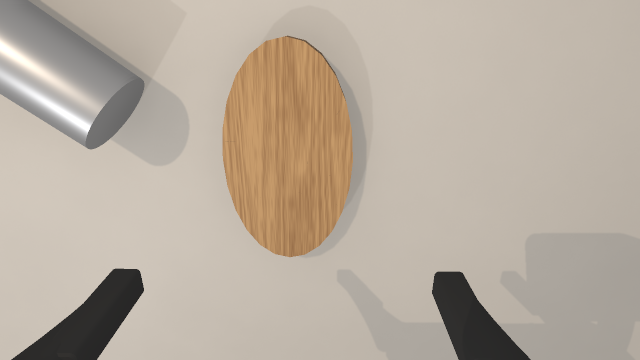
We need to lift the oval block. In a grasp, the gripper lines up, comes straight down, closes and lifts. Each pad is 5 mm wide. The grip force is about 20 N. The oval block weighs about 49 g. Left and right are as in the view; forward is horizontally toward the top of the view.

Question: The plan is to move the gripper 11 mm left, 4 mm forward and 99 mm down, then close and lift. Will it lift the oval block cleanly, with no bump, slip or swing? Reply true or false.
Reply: true
